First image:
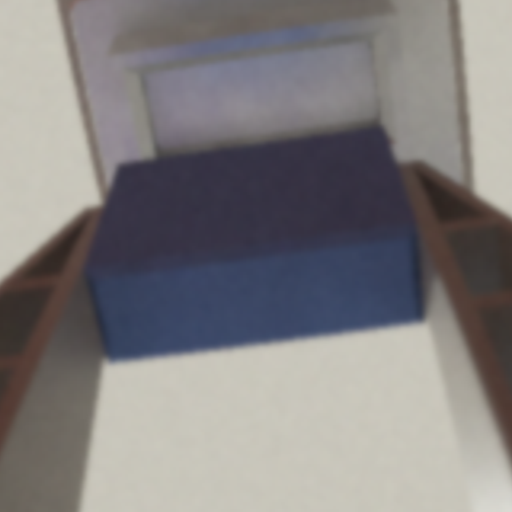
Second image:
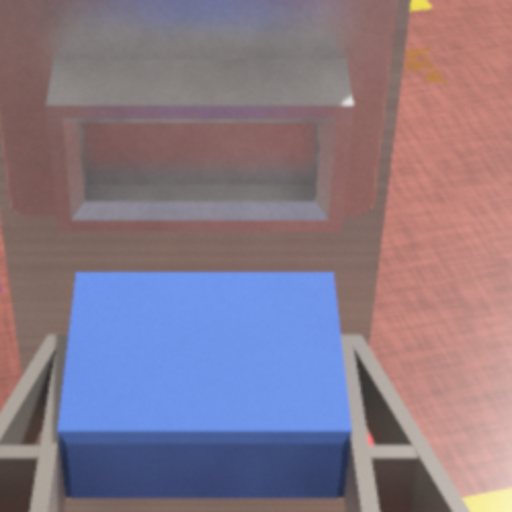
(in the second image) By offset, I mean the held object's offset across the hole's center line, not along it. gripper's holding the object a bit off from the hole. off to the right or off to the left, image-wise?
to the right
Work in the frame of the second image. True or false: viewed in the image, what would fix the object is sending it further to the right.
False
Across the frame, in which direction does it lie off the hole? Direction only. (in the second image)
right
